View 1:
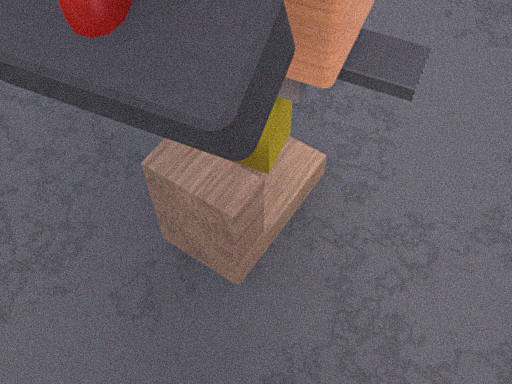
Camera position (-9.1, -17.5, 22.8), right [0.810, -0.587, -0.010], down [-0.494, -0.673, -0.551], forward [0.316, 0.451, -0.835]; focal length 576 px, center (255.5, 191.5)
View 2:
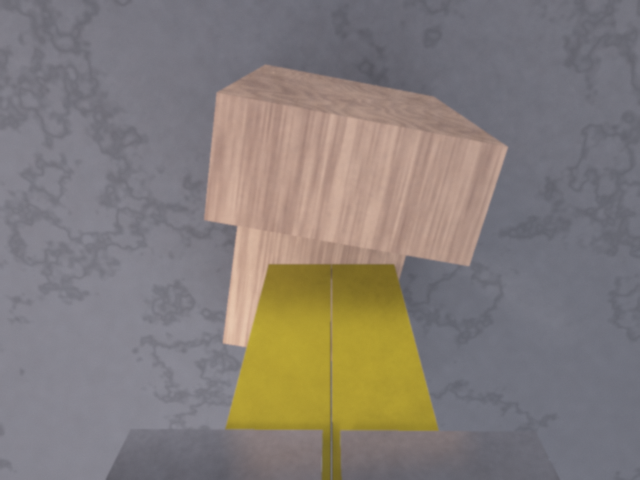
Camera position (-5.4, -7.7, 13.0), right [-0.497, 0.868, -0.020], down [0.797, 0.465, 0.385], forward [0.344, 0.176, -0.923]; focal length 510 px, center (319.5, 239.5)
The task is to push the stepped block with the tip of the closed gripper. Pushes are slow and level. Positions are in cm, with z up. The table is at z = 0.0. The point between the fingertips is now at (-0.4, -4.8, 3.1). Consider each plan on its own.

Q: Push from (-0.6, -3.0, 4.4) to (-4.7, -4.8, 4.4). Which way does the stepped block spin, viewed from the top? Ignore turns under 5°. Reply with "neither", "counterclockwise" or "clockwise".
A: counterclockwise

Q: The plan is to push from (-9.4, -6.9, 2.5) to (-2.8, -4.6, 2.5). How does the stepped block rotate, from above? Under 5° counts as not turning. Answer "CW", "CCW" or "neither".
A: CW
